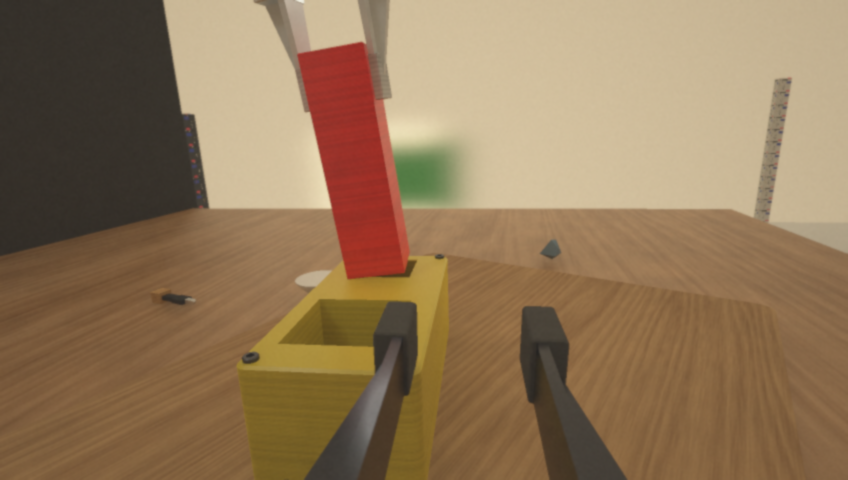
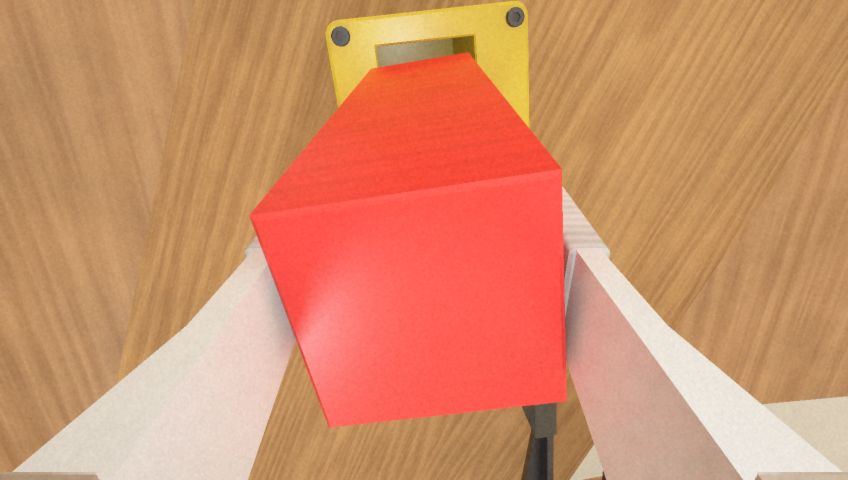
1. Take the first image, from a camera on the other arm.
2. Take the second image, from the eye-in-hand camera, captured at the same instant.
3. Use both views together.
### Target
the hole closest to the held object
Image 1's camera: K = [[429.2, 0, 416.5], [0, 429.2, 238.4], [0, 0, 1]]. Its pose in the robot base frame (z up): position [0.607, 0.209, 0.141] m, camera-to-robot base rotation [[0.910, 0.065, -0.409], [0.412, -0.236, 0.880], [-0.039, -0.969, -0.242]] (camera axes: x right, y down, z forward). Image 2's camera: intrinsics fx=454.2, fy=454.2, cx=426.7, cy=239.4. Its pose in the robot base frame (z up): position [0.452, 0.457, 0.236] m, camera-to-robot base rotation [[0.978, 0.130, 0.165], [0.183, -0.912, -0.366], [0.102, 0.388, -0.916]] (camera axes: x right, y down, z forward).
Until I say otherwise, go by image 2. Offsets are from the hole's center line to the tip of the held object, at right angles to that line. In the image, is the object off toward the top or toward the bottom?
Bottom
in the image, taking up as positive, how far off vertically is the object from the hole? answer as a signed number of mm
-6.0 mm
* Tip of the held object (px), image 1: [380, 265]
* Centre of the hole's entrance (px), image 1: [385, 267]
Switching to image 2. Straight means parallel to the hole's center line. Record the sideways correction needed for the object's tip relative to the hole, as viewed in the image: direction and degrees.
Left, 6°
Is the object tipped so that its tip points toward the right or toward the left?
Its tip points toward the right.
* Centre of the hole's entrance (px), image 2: [430, 92]
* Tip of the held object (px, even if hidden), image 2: [426, 109]
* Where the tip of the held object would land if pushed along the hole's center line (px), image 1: [380, 270]
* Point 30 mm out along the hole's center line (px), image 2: [440, 100]
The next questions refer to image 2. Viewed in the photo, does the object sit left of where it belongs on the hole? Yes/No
Yes
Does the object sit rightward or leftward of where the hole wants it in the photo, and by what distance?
Leftward, 1.6 mm
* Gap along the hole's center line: 3.2 mm
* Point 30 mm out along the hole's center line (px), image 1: [383, 223]
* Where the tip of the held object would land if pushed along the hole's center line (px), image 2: [426, 108]
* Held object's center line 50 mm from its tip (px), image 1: [365, 190]
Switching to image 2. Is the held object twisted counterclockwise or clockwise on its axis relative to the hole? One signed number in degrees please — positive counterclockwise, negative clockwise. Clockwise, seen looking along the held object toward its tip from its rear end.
3
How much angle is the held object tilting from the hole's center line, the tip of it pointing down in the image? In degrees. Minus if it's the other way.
-5
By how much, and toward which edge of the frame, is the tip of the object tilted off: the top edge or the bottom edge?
5° toward the top edge
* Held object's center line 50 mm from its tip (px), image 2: [426, 147]
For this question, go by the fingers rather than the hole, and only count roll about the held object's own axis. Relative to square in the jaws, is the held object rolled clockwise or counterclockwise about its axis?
Counterclockwise
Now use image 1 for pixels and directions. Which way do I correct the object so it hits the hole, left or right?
right
